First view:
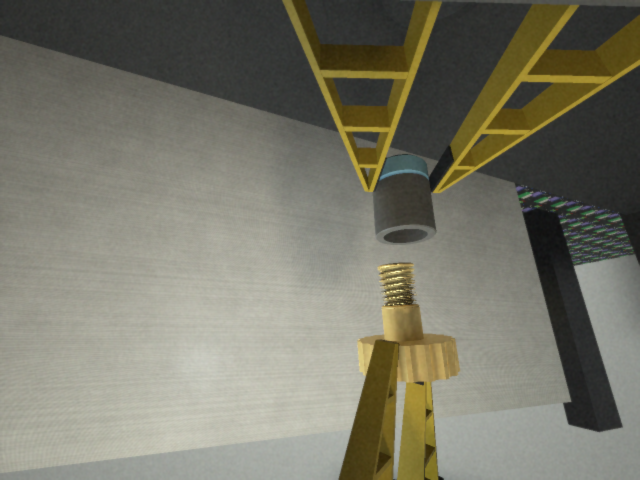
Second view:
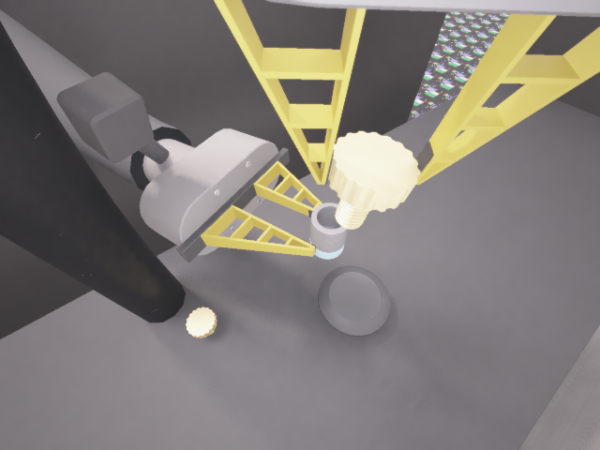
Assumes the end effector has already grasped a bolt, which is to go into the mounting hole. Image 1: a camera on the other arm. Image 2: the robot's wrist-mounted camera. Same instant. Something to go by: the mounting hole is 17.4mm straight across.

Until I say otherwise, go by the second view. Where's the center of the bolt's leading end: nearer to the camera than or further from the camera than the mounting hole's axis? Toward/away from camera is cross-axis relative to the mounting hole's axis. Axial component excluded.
Nearer

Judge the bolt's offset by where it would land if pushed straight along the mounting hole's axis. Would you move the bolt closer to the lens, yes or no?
No

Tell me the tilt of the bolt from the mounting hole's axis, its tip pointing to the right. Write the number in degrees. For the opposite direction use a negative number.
-6.7

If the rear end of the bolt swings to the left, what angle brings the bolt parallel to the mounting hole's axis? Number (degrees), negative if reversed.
6.7
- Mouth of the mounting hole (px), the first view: [405, 236]
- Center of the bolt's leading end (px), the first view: [395, 265]
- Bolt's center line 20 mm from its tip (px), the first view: [400, 312]
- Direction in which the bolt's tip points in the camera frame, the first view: [-0.06, -0.97, 0.22]
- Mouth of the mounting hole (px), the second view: [331, 217]
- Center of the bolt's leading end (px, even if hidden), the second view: [348, 218]
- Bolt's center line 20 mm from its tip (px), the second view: [359, 194]
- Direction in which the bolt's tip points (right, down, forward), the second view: [-0.12, 0.57, 0.81]
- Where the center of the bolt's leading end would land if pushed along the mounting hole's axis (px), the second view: [346, 227]
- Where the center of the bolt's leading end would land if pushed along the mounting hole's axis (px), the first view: [393, 244]

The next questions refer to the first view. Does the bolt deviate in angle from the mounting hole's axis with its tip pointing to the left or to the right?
Left

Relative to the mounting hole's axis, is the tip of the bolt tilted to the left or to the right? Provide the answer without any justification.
Left
